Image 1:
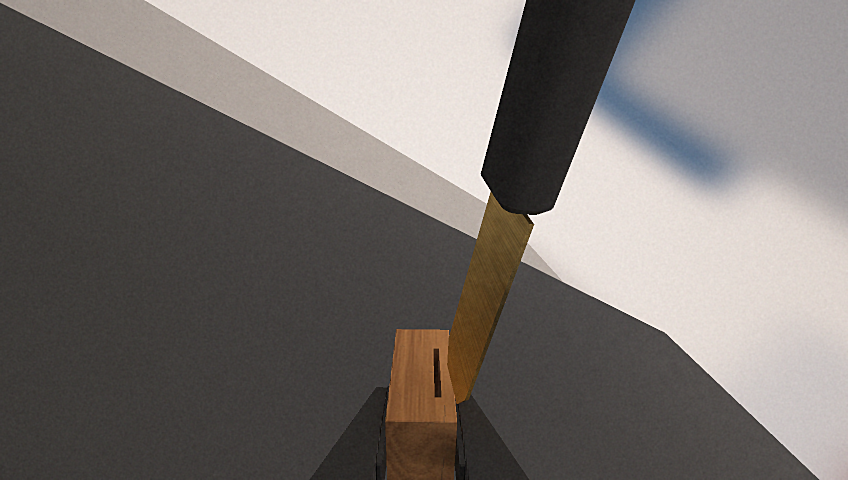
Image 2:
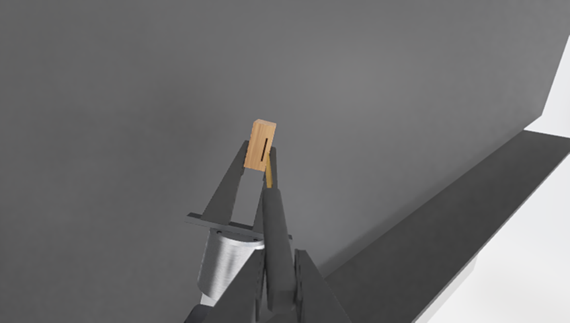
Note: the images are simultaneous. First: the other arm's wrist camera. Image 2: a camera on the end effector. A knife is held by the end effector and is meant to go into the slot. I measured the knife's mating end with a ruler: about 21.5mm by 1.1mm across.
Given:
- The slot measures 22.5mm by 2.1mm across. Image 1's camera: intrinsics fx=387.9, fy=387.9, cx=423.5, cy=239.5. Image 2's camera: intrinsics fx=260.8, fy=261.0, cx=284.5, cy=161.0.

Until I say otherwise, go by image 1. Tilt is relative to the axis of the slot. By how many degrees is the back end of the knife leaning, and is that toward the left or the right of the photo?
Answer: 9°, toward the right.
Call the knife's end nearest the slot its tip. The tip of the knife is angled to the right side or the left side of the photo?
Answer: It is angled to the left side.
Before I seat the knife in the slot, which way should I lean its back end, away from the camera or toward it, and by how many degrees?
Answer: Away from the camera, by 10 degrees.
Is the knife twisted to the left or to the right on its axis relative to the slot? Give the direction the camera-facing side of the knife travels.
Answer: right
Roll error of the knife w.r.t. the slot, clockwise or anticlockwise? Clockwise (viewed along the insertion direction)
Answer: anticlockwise
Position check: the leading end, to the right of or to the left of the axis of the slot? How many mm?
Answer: right, 4.9 mm
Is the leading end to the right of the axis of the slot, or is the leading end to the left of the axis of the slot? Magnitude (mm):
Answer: right, 4.9 mm
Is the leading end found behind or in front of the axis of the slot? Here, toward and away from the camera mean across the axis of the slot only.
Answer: in front
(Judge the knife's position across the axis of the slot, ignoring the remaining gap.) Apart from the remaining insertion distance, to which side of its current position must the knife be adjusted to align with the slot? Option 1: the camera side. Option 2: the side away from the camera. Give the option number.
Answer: 2
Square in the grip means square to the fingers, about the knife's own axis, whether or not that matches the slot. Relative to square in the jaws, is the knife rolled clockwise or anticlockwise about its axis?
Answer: clockwise
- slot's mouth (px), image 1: (437,370)
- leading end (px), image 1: (452,383)
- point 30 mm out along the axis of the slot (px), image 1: (439,289)
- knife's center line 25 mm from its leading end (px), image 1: (471,325)
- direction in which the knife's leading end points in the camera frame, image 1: [-0.16, 0.82, 0.55]
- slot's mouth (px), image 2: (264,149)
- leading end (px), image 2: (266,159)
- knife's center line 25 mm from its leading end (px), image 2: (268,172)
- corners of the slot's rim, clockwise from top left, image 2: (265,137), (268,138), (262,161), (260,161)
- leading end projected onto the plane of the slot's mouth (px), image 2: (266,159)
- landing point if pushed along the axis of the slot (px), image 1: (452,388)
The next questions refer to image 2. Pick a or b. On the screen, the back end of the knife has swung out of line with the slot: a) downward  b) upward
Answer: a
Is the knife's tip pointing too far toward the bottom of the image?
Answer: No
